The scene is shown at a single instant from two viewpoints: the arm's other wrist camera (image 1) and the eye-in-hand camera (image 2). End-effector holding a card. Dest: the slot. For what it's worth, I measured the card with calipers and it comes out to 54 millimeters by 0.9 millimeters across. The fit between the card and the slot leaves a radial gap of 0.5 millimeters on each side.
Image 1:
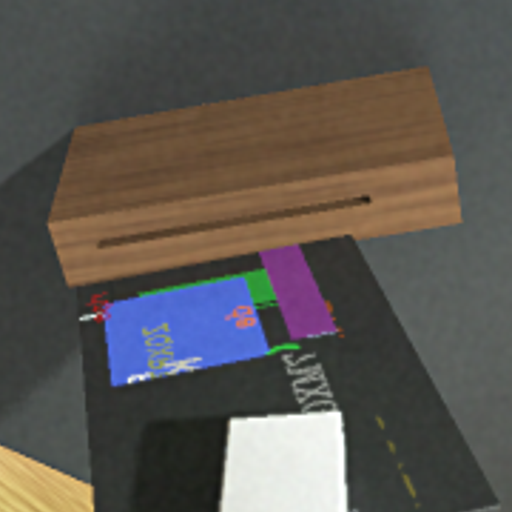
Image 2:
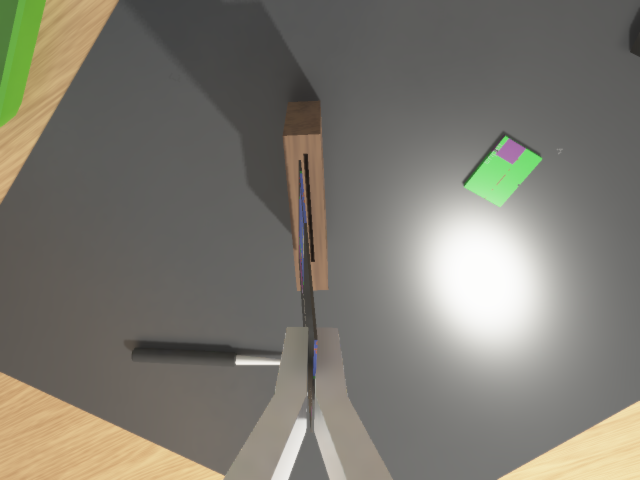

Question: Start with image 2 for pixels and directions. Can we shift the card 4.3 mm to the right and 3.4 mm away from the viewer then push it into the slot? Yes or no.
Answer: No. Tilt the card's rear end 5 deg to the left and 10 deg toward the viewer, pivoting on its leading end. Roll it 4 deg anticlockwise, as seen from its rear end. Then make that move, and push it straight in.
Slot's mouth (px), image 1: [232, 222]
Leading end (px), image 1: [216, 261]
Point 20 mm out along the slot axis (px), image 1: [230, 278]
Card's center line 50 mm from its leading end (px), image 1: [259, 402]
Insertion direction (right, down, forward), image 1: [-0.03, -0.52, 0.85]
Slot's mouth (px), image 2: [309, 211]
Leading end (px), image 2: [299, 212]
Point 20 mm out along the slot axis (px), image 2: [308, 235]
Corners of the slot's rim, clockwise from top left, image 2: [303, 154], [307, 154], [314, 261], [310, 261]
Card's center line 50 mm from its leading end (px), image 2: [306, 302]
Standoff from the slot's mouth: 7.1 mm
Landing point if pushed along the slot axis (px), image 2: [300, 204]
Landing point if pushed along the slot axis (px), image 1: [217, 242]
